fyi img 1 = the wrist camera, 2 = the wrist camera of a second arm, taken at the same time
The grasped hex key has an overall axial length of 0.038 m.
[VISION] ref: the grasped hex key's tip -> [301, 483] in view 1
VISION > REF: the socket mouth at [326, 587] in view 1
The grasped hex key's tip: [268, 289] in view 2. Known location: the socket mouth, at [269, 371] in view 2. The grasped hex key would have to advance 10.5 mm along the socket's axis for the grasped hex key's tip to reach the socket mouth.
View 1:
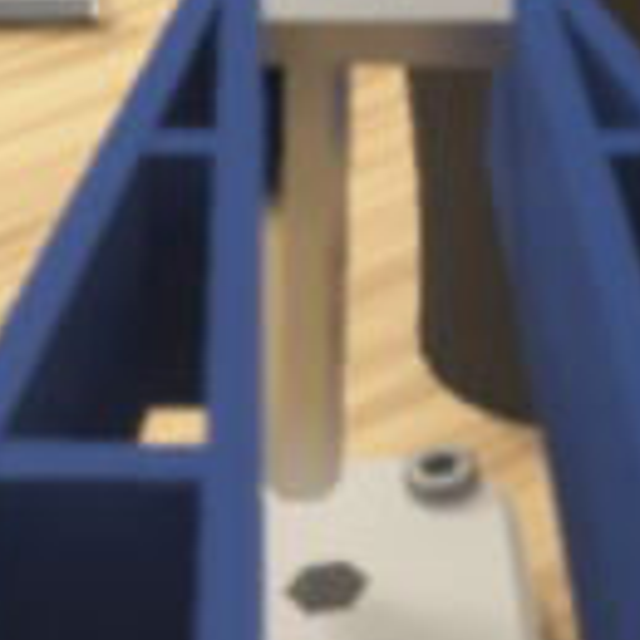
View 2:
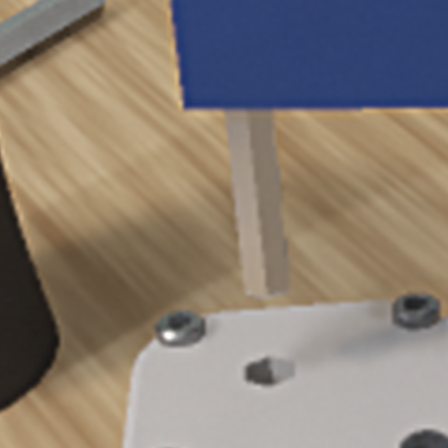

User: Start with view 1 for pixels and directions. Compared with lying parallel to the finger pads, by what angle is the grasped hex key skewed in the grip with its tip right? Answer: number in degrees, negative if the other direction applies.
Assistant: 0
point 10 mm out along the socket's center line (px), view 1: [304, 480]
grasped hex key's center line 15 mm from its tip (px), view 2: [253, 154]
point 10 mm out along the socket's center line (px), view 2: [259, 293]
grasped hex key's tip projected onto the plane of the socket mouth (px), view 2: [278, 371]
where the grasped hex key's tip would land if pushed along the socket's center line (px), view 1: [325, 596]
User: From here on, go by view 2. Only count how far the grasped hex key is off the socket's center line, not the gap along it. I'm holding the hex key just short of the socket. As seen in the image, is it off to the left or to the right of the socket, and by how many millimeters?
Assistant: To the right, 1 mm
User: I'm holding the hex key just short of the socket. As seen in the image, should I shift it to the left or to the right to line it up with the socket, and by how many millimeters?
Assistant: To the left, 1 mm
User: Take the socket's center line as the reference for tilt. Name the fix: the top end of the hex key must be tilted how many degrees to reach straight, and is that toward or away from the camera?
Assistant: 10 degrees toward the camera
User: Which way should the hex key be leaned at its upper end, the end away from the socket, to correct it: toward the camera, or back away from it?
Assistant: Toward the camera
